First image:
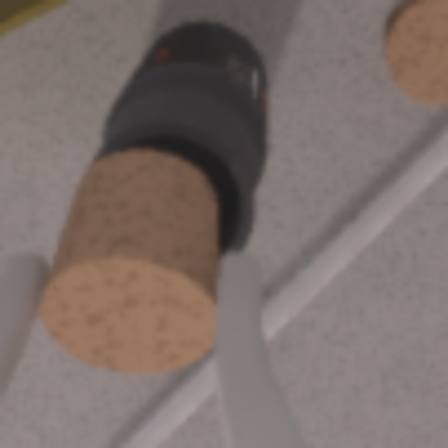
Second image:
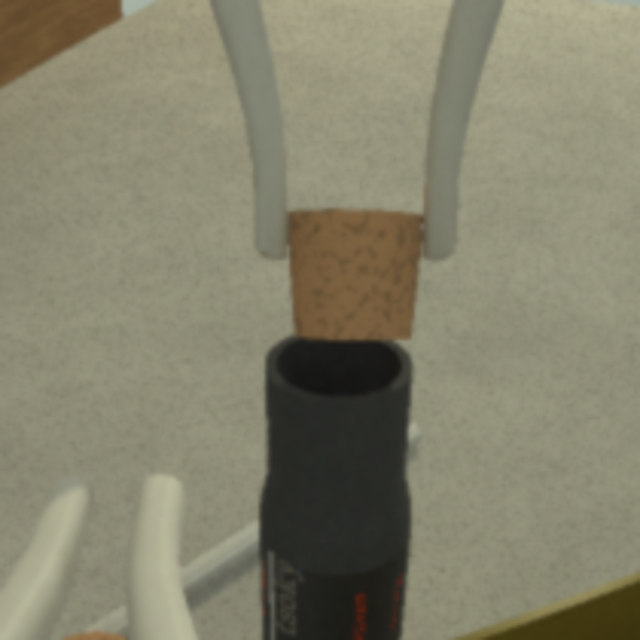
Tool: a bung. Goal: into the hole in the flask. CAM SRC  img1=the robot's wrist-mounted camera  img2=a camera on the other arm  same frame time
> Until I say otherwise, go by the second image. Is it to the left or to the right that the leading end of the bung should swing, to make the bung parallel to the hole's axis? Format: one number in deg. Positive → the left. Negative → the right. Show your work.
Leading end at [352, 336]
20 mm back along its center line: [354, 236]
If it were straight, that would be at [354, 245]
The difference has a component of 0.3 px to the right
At about 5.13 px/mm, that's 0.3 / 5.13 = 0.1 mm
Its tail end leans asin(0.1 / 20) = 0° that way
=> 0
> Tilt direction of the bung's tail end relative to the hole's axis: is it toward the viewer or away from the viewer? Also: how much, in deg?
away, 26°
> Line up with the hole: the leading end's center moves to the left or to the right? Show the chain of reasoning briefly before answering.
Leading end at [352, 336], hole at [338, 362]
Gap along the axis ≈ 8.2 mm
Pushed straight in, it lands at [351, 372]
Its miss has a component of 13.2 px to the right
Scale that way ≈ 4.84 px/mm
Offset = 13.2 / 4.84 = 2.7 mm
=> left
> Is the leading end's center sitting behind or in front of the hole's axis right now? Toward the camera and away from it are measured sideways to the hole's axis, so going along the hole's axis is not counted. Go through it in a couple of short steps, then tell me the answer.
The second image: leading end at [352, 336], hole at [338, 362]
The first image: leading end at [145, 203], hole at [166, 208]
Let g be the gap along the axis, d the offset away from the second image's camera, and s the offset to the right in the second image
s ≈ 2.7 mm
In the second image it looks 5.3 mm out along the axis: 0.86 g + 0.51 d = 5.3
In the first image it looks 0.2 mm out along the axis: 0.33 g + 0.91 d + 0.24 s = 0.2
Solving: g = 8.2 mm, d = -3.5 mm
=> in front
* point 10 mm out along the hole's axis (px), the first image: [161, 228]
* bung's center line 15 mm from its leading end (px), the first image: [136, 272]
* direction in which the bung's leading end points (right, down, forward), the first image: [0.02, -0.75, 0.66]
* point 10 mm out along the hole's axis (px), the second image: [339, 320]
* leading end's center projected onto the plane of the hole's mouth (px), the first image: [151, 188]
